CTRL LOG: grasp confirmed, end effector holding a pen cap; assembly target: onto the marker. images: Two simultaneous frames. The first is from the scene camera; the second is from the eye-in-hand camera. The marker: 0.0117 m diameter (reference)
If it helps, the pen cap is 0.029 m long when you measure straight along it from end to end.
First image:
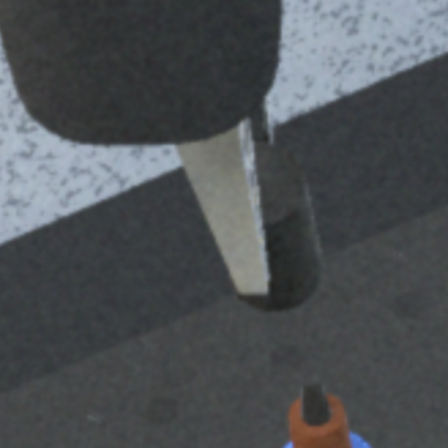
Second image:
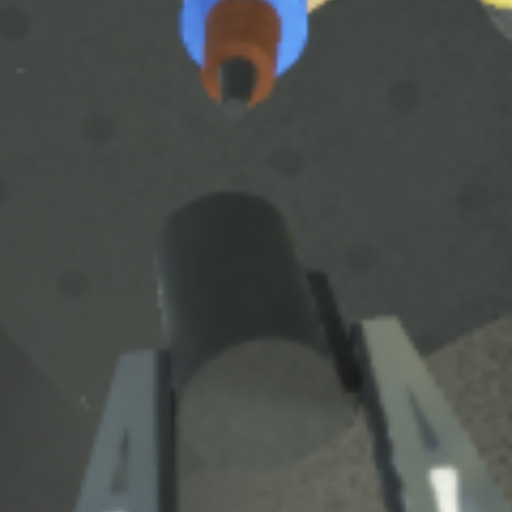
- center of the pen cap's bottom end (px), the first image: x=277, y=271
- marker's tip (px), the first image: x=310, y=378
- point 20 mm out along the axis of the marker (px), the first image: x=298, y=308
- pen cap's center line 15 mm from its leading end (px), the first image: x=266, y=227
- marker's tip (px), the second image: x=234, y=109
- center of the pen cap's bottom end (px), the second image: x=224, y=251
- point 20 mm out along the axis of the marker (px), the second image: x=225, y=186
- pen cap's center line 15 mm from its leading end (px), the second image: x=241, y=325
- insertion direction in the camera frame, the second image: [0.02, -0.47, 0.88]
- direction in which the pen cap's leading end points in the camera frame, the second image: [-0.16, -0.44, 0.88]
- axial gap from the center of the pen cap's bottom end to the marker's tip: 30.3 mm
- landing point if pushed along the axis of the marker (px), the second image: x=237, y=127
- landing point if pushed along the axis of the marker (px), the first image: x=295, y=379
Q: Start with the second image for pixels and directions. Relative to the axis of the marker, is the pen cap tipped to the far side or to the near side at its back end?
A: near side
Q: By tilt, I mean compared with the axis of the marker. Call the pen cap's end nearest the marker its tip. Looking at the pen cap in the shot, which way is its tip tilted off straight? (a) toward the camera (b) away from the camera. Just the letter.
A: b
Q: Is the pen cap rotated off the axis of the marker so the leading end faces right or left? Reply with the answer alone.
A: left
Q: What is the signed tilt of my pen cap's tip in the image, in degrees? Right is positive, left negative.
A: -10.6°
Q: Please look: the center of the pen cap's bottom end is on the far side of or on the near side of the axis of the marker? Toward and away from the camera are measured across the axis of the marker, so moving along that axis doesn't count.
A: far side
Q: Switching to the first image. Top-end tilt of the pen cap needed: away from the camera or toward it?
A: The top end needs tilting 10.7° away from the camera.
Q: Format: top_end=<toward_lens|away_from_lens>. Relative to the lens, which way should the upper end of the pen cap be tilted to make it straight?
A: top_end=away_from_lens
